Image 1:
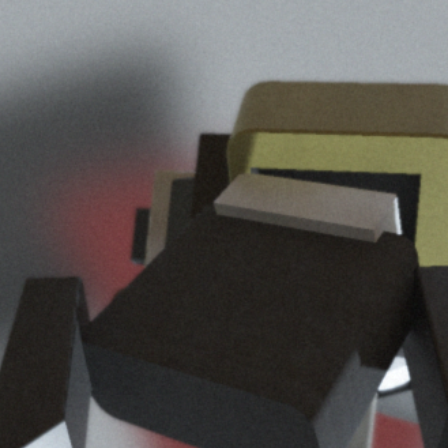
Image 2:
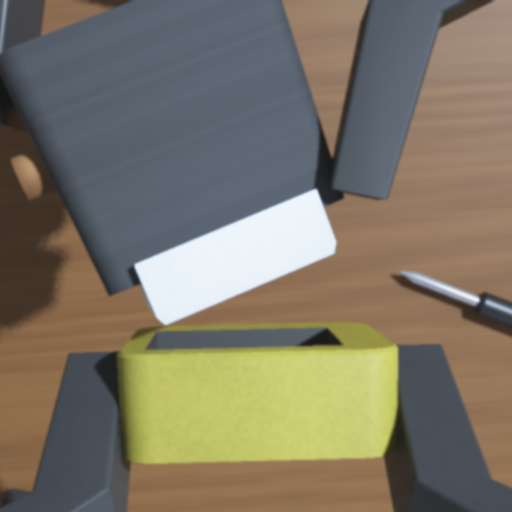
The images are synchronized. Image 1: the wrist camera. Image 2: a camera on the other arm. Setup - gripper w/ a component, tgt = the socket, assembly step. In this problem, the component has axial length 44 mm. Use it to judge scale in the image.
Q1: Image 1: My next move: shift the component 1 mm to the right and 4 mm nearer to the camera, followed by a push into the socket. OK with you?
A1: No. That move goes the wrong way. Swing the component's rear end 21° to the right and 4° nearer to the camera, pivoting on its leading end. Twist it 9° clockwise, as seen from its rear end. Move the component 1 mm to the right and 4 mm further from the camera. Then guide it straight in.
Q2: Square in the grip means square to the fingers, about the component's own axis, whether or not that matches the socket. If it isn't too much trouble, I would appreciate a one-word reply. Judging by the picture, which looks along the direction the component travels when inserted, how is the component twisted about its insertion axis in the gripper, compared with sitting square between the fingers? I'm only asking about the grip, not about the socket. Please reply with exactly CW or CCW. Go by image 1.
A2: CCW
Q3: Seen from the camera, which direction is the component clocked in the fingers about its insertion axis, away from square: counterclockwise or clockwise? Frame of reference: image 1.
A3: counterclockwise
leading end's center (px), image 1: (327, 232)
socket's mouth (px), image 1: (334, 219)
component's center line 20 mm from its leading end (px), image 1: (271, 306)
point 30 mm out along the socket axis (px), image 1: (315, 339)
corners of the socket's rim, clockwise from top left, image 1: (250, 167), (421, 173), (413, 268), (257, 259)
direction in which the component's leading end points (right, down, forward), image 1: [0.52, -0.65, 0.55]
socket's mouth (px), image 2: (243, 337)
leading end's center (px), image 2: (239, 286)
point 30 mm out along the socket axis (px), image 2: (239, 144)
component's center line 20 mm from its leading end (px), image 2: (192, 169)
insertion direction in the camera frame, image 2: [0.02, 0.98, 0.20]
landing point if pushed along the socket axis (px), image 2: (240, 334)
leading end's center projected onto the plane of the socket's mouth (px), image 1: (332, 203)
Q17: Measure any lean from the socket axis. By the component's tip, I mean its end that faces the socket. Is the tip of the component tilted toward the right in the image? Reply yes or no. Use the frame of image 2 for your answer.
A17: yes
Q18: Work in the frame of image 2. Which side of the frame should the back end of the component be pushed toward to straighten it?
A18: Right
